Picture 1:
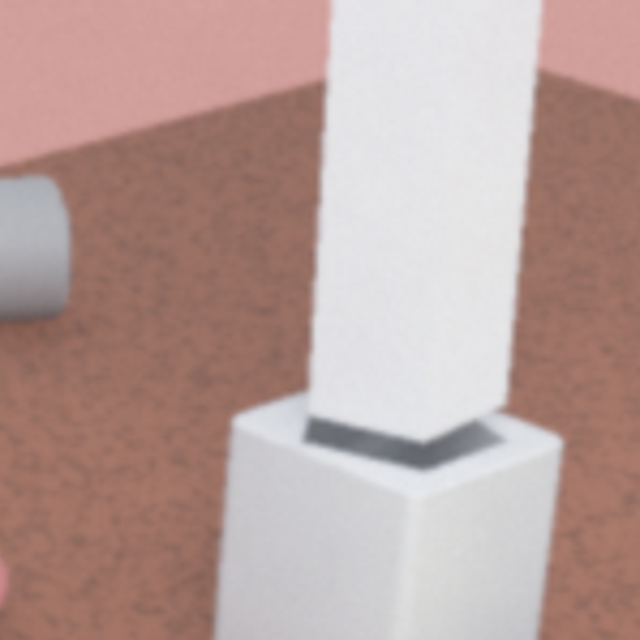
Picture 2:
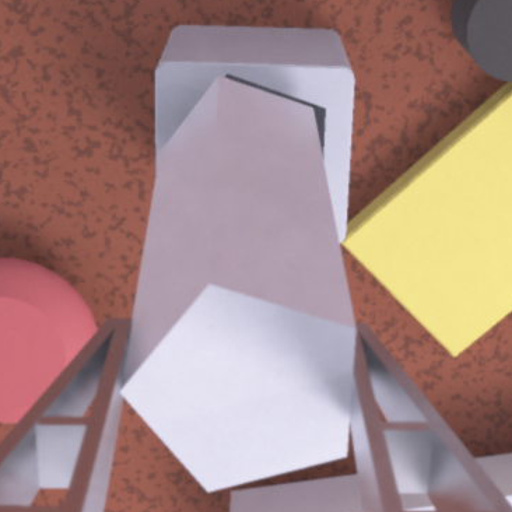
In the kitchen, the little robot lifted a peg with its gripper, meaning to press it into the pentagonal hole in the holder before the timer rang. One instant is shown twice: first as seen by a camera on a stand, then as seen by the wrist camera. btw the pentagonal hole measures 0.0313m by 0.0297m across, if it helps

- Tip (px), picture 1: (399, 395)
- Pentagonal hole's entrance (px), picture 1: (397, 429)
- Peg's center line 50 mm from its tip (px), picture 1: (423, 66)
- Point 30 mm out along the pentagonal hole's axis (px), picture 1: (418, 232)
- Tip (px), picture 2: (243, 153)
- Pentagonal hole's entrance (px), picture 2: (253, 157)
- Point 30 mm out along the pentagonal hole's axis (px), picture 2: (252, 207)
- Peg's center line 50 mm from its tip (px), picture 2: (245, 272)
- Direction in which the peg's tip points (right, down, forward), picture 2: [-0.03, -0.46, 0.89]
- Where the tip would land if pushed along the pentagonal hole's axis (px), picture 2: (243, 147)
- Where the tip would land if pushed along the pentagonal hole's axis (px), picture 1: (396, 422)

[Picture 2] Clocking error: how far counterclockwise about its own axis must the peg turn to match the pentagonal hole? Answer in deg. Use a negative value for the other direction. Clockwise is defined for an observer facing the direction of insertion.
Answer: 0.0

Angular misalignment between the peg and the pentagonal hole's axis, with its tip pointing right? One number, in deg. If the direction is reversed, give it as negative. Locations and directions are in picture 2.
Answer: -1.3

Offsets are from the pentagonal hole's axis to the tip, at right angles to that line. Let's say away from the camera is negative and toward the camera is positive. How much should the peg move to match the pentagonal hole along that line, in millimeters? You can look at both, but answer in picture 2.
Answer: -2 mm

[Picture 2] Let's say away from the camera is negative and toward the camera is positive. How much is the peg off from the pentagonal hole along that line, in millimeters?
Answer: +2 mm

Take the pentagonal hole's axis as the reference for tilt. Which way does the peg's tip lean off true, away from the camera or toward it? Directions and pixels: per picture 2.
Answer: Toward

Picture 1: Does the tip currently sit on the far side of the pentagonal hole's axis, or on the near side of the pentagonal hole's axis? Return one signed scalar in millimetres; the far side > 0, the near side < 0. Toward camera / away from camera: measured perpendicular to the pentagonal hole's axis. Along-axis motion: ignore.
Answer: 3
